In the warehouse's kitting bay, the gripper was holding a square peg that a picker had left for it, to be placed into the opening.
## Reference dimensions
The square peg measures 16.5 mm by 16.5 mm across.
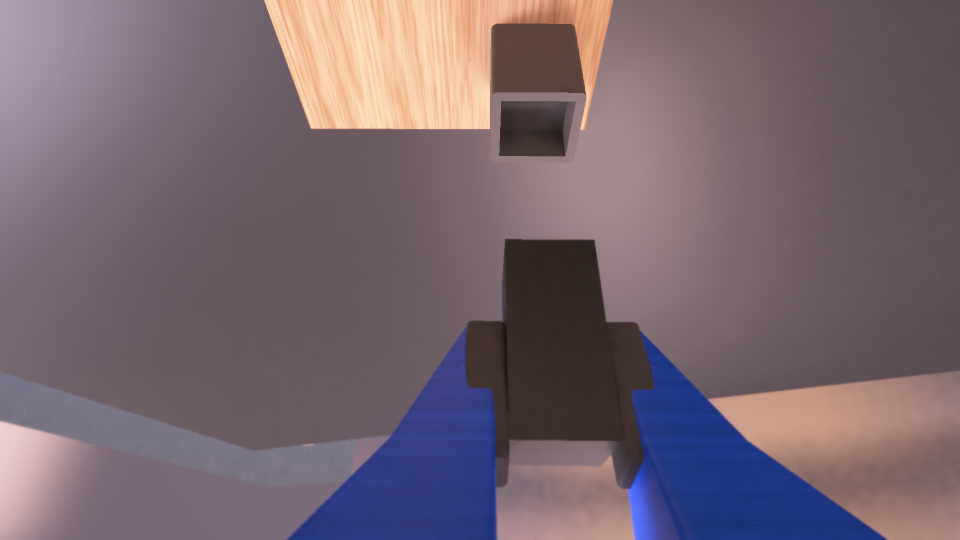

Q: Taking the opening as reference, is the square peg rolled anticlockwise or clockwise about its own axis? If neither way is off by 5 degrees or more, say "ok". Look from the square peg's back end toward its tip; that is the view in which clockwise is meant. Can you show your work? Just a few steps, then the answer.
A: Across its tip, its midline runs from (503, 264) to (586, 264)
Matched to the opening, that would run from (503, 264) to (586, 264)
So it's rolled about 0°
Answer: ok
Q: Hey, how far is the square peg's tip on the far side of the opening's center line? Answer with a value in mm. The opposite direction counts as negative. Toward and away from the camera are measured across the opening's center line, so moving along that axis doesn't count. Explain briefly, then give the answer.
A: Tip at (545, 264), opening at (535, 130)
Gap along the axis ≈ 38.9 mm
Pushed straight in, it lands at (535, 129)
Its miss has a component of 0.4 px nearer to the camera
Scale that way ≈ 3.23 px/mm
Offset = 0.4 / 3.23 = 0.1 mm
Answer: -0.1
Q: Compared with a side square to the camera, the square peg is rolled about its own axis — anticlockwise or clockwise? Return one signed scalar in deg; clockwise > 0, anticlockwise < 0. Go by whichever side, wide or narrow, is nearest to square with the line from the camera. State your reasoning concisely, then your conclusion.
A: Across its tip, its midline runs from (503, 264) to (586, 264)
Square to the camera, that would run from (503, 267) to (587, 261)
So it's rolled about 8° clockwise
Answer: 8
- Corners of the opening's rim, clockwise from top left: (501, 100), (575, 101), (565, 156), (499, 156)
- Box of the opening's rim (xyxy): [499, 100, 575, 156]
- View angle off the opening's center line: 41 degrees
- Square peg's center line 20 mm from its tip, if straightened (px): (551, 358)
